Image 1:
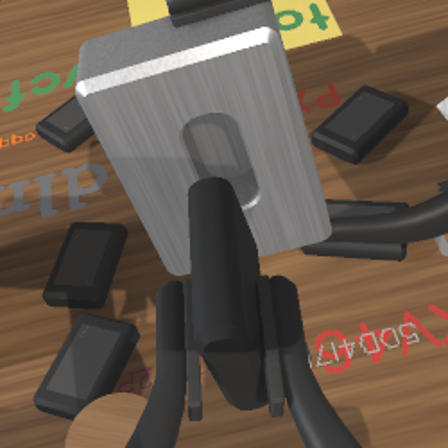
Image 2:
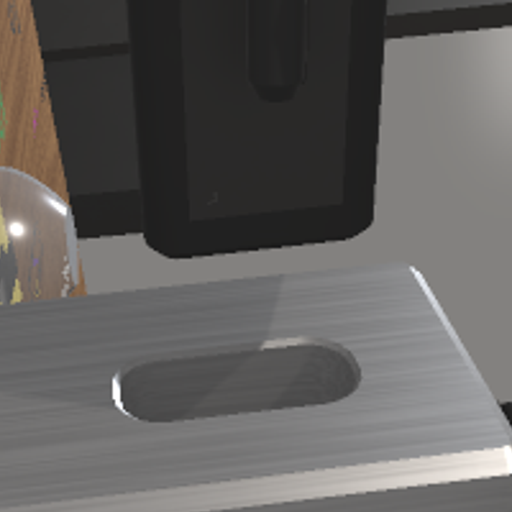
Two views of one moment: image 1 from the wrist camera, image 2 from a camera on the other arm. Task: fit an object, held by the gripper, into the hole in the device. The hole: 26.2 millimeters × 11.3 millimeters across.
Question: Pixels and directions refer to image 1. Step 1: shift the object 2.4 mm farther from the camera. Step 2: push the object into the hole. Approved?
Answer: Yes. It's already straight, so go ahead.
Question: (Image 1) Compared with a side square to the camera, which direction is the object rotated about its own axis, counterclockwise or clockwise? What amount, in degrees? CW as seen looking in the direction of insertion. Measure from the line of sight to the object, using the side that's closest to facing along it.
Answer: Counterclockwise, 14°
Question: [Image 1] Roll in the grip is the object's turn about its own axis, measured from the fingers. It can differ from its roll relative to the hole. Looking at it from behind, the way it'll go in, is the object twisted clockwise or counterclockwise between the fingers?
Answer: counterclockwise
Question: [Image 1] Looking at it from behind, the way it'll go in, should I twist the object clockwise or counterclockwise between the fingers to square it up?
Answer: clockwise
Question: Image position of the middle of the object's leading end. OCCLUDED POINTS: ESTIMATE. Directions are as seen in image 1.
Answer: [223, 217]
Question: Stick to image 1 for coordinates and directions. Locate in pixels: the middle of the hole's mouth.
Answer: [222, 165]
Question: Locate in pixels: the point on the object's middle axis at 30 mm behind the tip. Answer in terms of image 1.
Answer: [234, 346]
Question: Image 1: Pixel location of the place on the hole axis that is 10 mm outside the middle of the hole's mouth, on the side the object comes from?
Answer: [225, 198]
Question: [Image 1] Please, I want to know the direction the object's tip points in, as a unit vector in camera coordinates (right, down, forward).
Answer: [-0.05, -0.71, 0.70]
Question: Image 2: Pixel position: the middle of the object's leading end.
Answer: [257, 236]
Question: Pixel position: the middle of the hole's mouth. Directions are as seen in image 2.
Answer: [236, 377]
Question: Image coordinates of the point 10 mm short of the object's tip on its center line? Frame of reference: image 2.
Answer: [257, 146]
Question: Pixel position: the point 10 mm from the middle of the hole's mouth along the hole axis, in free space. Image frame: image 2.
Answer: [235, 302]
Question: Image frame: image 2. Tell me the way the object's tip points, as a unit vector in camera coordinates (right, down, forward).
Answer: [0.04, 0.82, 0.57]
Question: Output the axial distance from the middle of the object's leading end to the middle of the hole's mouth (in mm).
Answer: 17.6 mm
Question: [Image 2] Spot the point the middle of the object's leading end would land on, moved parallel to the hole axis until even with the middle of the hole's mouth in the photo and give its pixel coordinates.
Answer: [258, 374]
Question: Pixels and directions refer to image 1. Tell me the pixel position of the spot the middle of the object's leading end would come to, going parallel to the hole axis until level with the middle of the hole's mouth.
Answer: [218, 157]
